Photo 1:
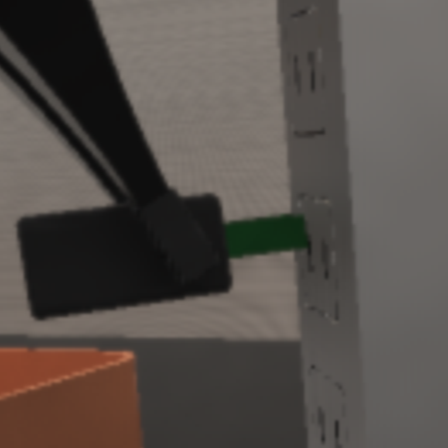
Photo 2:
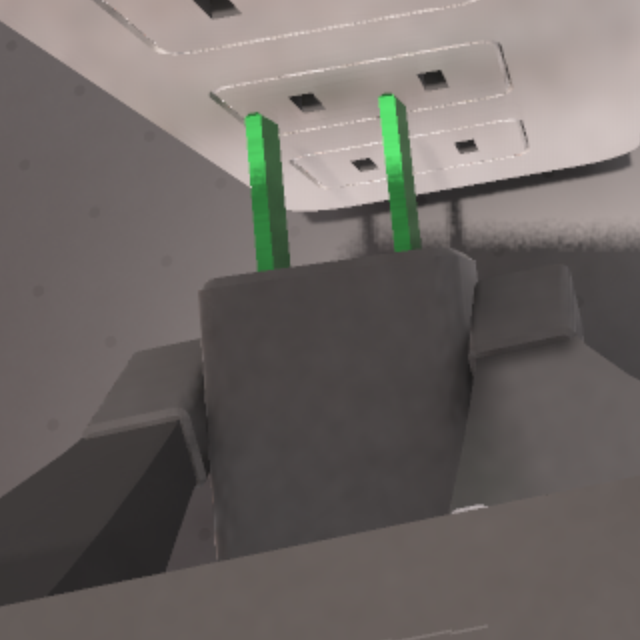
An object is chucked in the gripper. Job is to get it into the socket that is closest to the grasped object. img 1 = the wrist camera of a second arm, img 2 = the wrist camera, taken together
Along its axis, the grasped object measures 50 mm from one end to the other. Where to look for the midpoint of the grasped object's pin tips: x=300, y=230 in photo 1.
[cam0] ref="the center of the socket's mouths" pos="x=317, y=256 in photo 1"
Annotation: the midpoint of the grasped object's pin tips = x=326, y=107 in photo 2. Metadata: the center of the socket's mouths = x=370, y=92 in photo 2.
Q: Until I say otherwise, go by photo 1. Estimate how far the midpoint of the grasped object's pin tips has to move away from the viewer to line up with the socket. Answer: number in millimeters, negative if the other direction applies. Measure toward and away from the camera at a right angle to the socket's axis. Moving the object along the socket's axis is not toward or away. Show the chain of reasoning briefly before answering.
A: Photo 1: tip at x=300, y=230, socket at x=317, y=256
Photo 2: tip at x=326, y=107, socket at x=370, y=92
Let g be the gap along the axis, d the offset away from photo 1's camera, and s the offset downward in photo 1
s ≈ -5.2 mm
In photo 1 it looks 2.7 mm out along the axis: 0.98 g + 0.22 d = 2.7
In photo 2 it looks -4.3 mm across the axis (right is positive): -0.98 d + 0.22 s = -4.3
Solving: g = 2.0 mm, d = 3.2 mm
=> -3.2

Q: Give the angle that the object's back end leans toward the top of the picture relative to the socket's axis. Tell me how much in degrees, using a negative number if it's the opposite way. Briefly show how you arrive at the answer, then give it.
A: Tip at x=300, y=230
30 mm back along its center line: x=138, y=252
If it were straight, that would be at x=137, y=242
The difference has a component of 9.3 px toward the bottom of the picture
At about 5.55 px/mm, that's 9.3 / 5.55 = 1.7 mm
Its back end leans asin(1.7 / 30) = 3° that way, so its tip points toward the top of the picture
=> -3

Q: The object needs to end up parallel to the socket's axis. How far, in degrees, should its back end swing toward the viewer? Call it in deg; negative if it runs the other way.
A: +2

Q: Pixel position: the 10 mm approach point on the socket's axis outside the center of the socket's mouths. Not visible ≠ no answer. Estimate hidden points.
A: x=264, y=261

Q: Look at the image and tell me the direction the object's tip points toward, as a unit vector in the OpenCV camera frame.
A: [0.94, -0.15, 0.30]

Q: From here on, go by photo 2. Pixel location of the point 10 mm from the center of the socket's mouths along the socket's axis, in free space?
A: x=383, y=190

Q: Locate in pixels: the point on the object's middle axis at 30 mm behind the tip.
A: x=358, y=433

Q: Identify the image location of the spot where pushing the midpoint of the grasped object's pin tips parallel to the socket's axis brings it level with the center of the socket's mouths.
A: x=324, y=87

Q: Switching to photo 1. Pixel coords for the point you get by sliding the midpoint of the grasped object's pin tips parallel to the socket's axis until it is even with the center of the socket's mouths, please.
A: x=311, y=229
